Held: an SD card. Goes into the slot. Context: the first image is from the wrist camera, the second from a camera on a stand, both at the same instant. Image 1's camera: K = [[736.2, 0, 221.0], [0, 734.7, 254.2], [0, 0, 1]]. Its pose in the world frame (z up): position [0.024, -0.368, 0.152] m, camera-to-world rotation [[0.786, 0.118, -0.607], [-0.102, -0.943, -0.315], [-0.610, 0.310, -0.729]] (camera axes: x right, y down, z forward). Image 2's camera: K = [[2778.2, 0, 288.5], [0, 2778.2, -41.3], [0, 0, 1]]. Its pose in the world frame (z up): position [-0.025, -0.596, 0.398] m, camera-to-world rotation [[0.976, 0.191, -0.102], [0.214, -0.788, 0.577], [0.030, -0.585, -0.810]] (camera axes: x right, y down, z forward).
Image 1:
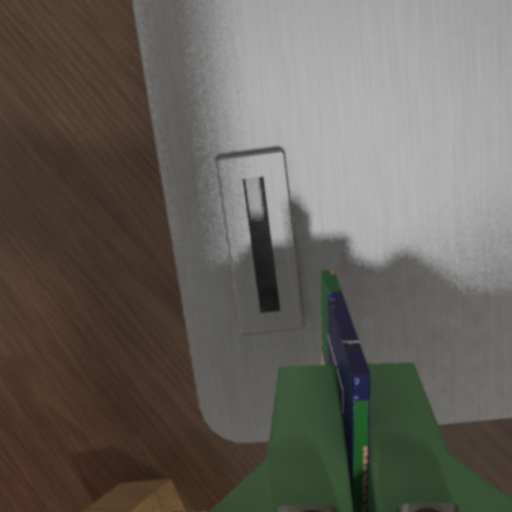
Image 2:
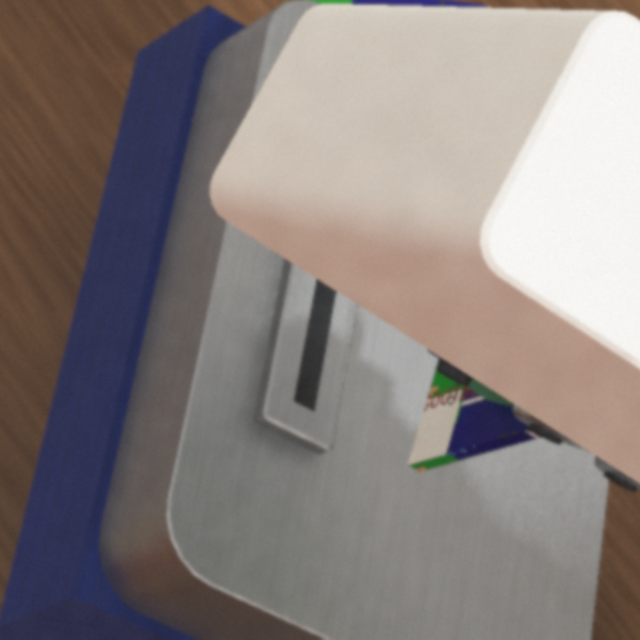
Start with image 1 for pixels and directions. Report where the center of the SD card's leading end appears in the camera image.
(327, 337)
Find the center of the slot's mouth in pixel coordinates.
(261, 246)
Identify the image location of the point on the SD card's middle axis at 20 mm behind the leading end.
(346, 405)
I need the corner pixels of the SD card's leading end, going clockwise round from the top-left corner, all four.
(320, 270), (334, 269), (334, 400), (322, 401)
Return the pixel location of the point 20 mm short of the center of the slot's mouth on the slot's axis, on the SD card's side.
(262, 283)
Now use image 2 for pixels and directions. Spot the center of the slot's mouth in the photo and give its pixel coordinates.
(319, 325)
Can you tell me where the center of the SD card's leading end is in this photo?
(435, 390)
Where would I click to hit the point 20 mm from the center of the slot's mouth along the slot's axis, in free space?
(407, 282)
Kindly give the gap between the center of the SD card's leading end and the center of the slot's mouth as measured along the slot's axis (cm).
1.7
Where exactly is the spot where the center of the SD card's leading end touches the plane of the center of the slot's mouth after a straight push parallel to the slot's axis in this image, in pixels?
(357, 425)
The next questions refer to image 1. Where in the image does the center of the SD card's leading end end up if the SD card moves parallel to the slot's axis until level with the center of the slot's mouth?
(319, 300)
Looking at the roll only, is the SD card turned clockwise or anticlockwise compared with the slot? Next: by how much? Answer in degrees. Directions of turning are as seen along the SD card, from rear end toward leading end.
5° clockwise
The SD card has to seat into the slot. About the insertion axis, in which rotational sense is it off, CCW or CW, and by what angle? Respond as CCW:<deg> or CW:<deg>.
CW:5
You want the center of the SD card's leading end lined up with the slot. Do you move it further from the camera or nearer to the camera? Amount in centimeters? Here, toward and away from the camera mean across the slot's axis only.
1.2 cm nearer
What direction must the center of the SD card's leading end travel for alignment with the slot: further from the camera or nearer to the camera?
nearer
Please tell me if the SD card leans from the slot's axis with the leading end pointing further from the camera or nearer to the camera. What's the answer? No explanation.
nearer
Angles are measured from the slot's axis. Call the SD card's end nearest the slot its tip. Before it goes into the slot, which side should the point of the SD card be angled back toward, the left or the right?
It should be angled back toward the right.
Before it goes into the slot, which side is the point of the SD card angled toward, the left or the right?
It's angled toward the left.
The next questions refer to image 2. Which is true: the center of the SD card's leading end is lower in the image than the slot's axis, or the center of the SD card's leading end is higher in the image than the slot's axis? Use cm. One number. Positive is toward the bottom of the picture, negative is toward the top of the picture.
1.5
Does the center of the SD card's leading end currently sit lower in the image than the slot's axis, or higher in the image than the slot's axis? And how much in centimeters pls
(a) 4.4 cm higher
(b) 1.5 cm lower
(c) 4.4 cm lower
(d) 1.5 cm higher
b
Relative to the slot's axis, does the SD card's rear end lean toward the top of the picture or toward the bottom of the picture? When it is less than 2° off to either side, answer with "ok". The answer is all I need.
down
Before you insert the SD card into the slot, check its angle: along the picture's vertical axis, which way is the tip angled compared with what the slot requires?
Up
